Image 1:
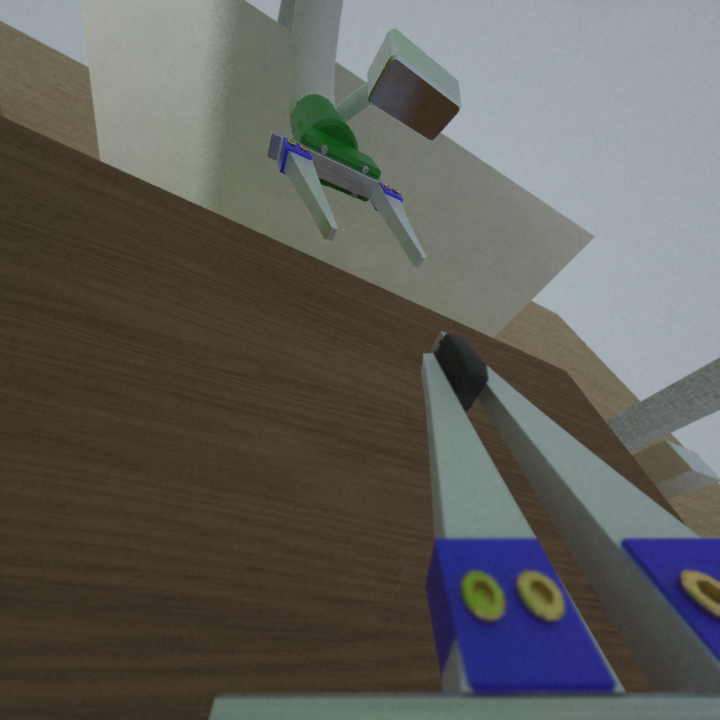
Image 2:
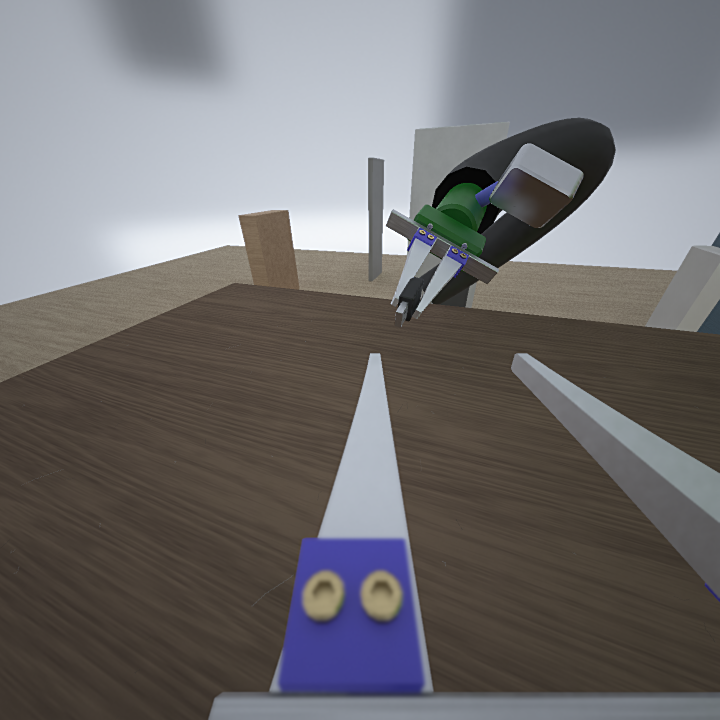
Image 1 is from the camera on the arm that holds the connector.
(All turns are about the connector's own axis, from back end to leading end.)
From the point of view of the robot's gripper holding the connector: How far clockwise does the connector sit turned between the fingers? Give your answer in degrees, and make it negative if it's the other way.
+18.7
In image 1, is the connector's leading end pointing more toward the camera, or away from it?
Away
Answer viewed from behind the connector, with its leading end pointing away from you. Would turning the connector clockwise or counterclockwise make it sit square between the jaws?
Counterclockwise
